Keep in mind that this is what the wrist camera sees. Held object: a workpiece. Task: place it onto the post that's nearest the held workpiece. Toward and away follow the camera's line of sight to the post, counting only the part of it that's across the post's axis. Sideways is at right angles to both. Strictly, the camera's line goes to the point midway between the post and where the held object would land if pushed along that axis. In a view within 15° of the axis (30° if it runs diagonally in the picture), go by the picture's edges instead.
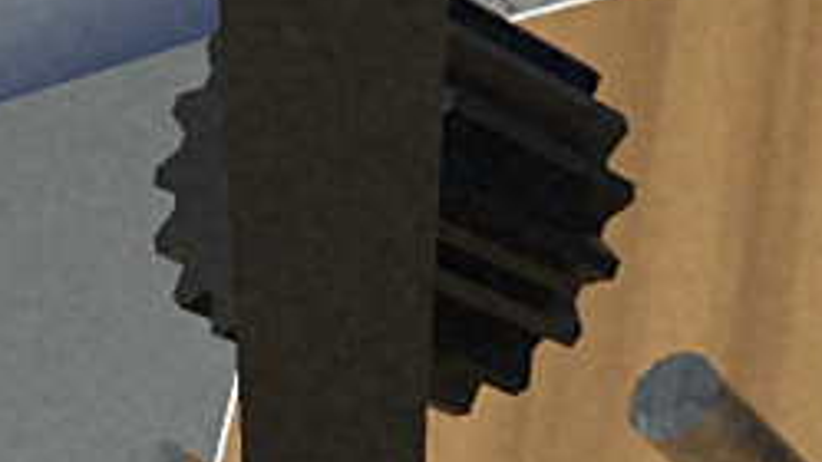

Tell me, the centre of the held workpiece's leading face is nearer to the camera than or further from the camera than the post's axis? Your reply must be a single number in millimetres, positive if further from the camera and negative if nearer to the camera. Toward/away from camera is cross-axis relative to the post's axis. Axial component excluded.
2.6

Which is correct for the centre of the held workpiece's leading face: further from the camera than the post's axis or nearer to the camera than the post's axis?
Further
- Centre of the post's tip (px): (664, 387)
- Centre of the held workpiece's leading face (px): (478, 226)
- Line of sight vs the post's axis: 43°
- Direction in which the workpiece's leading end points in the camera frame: [0.69, 0.33, 0.64]
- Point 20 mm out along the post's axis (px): (511, 237)

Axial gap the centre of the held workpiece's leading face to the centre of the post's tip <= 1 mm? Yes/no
No
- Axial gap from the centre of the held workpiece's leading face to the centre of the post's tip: 20.3 mm
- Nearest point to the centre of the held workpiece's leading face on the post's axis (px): (508, 234)
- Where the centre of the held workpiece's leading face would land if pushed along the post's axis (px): (634, 378)
